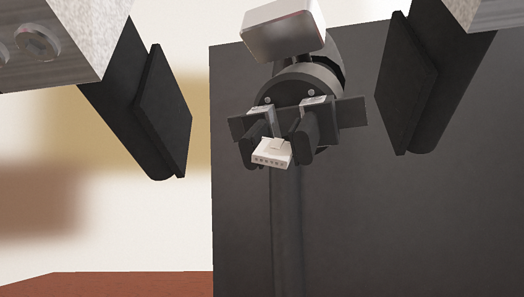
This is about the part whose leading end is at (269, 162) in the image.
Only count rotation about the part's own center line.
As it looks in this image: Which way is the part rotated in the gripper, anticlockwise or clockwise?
clockwise
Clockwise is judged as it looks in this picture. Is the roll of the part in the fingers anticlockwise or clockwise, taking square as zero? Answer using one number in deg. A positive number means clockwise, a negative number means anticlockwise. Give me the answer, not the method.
+19
